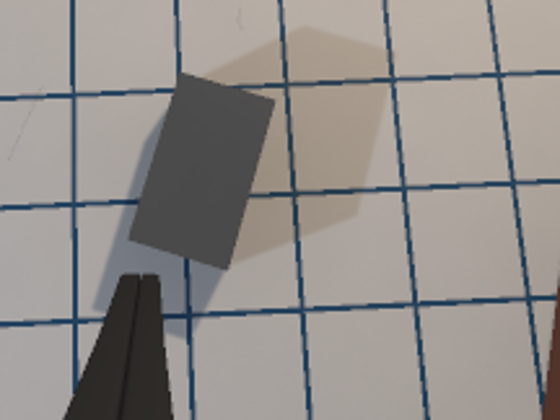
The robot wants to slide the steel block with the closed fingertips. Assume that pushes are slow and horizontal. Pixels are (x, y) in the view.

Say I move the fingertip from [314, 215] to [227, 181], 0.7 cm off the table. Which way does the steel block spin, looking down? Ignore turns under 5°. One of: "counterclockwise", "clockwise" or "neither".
neither
